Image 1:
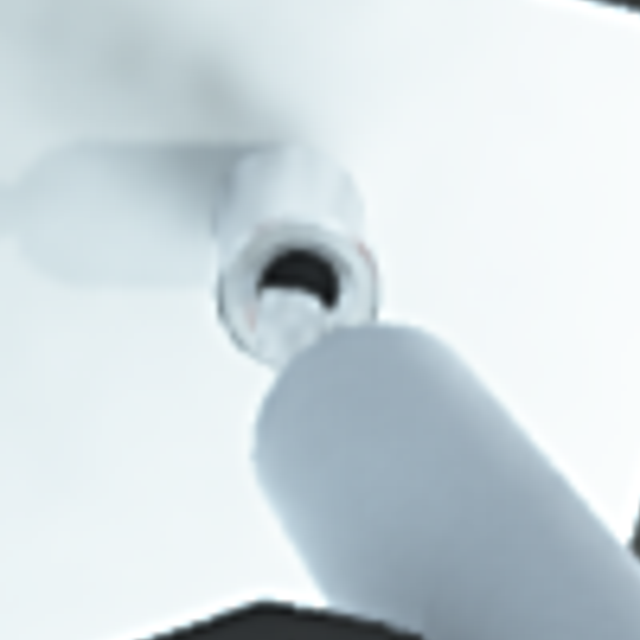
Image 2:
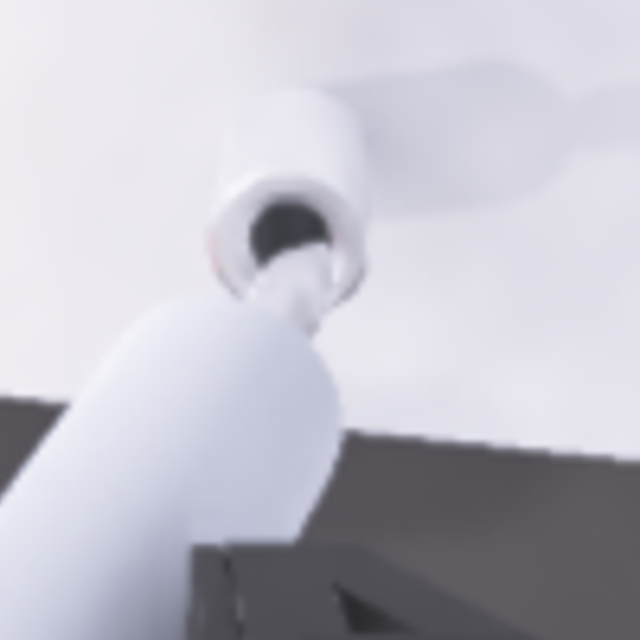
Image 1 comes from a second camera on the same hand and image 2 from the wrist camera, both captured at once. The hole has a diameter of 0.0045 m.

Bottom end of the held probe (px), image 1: (266, 291)
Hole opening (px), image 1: (299, 295)
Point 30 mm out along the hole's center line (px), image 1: (331, 520)
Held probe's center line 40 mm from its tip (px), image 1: (501, 619)
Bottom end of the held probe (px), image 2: (323, 247)
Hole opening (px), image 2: (289, 245)
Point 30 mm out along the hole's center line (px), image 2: (264, 490)
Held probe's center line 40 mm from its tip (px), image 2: (100, 606)
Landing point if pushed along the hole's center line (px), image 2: (323, 245)
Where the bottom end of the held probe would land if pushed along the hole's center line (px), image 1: (265, 290)
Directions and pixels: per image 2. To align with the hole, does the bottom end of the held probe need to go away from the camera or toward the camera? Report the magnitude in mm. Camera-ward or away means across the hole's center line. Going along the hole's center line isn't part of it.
0 mm
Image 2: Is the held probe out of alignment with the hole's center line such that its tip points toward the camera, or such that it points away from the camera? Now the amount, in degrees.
Toward, 2°
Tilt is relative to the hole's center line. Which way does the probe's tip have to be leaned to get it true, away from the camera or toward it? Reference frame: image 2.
Away
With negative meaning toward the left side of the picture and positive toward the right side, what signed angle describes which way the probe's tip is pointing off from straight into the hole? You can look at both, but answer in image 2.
+11°
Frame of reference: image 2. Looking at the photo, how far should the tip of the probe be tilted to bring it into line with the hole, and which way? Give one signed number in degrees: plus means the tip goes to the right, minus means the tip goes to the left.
-11°
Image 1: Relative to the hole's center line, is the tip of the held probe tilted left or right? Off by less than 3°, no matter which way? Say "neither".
Left
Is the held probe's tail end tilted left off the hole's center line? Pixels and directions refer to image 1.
No
